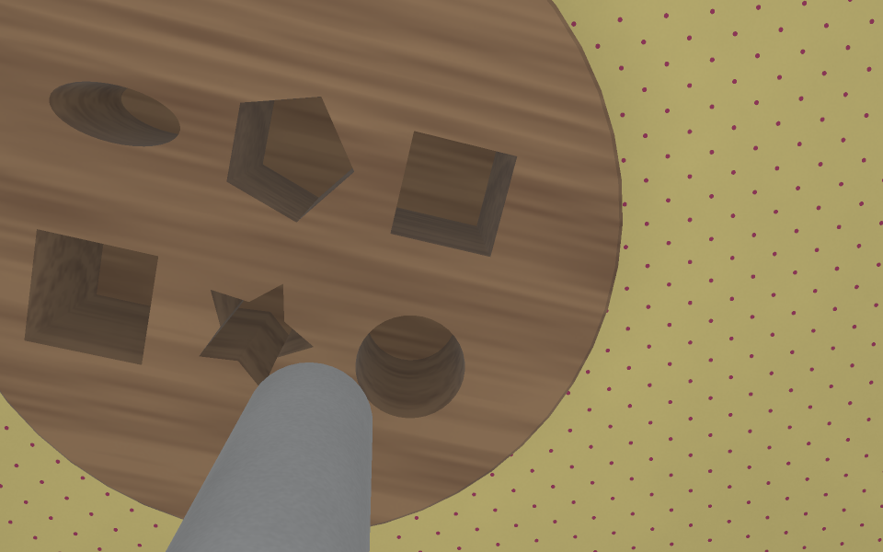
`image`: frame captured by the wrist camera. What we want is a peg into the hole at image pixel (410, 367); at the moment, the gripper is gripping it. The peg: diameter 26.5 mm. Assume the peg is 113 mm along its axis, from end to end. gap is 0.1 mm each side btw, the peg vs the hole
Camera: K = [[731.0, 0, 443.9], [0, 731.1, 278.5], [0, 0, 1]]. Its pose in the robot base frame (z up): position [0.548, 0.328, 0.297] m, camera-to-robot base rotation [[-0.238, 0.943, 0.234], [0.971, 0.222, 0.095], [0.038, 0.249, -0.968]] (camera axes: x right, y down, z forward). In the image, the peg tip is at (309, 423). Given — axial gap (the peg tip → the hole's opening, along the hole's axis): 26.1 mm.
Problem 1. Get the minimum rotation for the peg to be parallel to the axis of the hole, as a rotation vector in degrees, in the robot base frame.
[1, 6, 0]
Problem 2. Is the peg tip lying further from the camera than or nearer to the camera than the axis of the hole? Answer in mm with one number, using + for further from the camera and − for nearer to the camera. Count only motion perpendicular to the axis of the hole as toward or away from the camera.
5.8
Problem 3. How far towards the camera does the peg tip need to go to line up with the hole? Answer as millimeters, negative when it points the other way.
5.8
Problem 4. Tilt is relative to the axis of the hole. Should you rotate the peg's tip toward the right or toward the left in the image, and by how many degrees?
Toward the right, 2°
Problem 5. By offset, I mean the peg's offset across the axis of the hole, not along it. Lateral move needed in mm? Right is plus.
20.3 mm
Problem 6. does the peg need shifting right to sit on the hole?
yes
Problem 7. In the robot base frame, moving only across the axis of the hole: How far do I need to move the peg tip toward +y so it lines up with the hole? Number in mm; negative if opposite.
19.9
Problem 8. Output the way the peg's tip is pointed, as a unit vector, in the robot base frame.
[0.11, -0.03, -0.99]
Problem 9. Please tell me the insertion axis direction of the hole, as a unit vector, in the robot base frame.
[0.00, 0.00, -1.00]
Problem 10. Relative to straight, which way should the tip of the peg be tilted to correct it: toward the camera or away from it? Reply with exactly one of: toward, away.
toward
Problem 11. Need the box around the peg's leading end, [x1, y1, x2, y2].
[244, 362, 372, 483]
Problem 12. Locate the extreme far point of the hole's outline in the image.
(401, 417)
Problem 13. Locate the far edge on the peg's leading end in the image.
(299, 482)
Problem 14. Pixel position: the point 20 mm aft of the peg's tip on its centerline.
(298, 461)
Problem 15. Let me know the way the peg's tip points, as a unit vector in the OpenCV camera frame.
[-0.09, -0.15, 0.98]
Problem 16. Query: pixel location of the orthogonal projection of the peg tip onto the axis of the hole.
(409, 413)
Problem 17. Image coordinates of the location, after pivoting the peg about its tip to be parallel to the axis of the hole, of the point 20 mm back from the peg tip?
(293, 472)
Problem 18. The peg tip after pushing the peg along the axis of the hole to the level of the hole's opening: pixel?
(324, 376)
